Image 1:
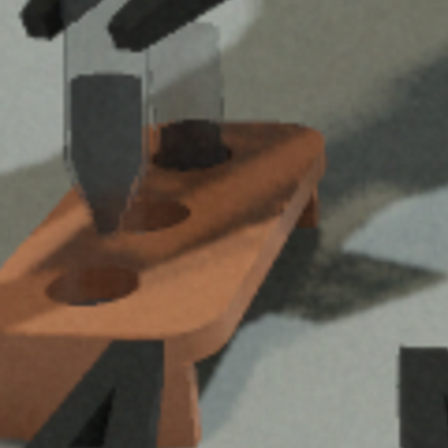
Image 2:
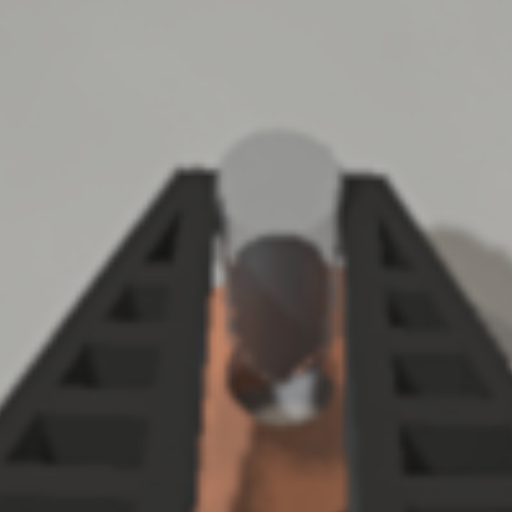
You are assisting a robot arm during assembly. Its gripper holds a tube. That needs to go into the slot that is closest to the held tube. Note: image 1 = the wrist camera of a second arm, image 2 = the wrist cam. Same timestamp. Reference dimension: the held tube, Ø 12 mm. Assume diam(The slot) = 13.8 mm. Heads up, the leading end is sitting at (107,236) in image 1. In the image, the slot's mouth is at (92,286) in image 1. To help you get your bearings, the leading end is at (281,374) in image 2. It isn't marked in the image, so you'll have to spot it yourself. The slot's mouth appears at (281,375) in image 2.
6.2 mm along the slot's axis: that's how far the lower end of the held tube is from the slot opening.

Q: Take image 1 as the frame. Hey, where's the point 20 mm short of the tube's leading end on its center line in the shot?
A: (106,99)

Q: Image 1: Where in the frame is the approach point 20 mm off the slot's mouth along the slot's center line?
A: (77,154)

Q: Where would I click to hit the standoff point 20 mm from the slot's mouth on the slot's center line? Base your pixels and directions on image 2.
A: (283,273)

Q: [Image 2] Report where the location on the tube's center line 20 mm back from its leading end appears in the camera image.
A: (280,287)

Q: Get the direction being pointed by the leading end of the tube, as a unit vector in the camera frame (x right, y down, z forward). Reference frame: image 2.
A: [-0.01, 0.52, 0.86]

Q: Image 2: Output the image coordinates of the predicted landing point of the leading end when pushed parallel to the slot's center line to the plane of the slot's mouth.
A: (280,403)

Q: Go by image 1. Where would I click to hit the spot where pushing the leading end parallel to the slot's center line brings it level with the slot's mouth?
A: (111,275)

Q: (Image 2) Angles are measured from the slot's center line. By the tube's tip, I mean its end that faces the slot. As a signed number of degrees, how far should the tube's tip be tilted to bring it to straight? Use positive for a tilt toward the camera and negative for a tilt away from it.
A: +7°

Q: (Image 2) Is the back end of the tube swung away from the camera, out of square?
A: No

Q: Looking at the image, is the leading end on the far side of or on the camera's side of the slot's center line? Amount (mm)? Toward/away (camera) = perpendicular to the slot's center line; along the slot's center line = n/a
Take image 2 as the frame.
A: 4.0 mm to the camera's side
